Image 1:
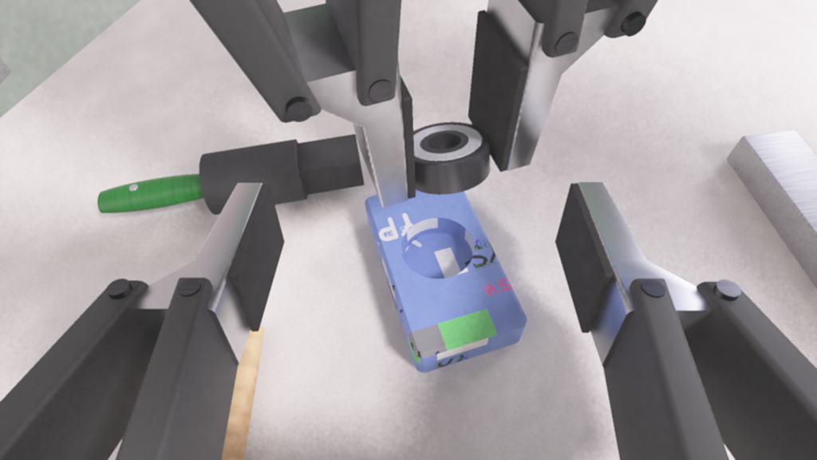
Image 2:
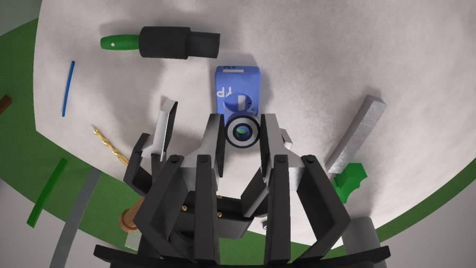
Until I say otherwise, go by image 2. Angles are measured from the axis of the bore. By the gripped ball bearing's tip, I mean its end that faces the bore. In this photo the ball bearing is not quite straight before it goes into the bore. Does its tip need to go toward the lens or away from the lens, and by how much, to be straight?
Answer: Toward the lens, 18°
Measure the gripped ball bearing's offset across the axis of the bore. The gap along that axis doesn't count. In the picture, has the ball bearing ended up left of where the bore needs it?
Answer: No
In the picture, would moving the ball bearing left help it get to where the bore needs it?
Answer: Yes
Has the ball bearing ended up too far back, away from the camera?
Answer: No
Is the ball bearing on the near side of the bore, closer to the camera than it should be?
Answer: Yes
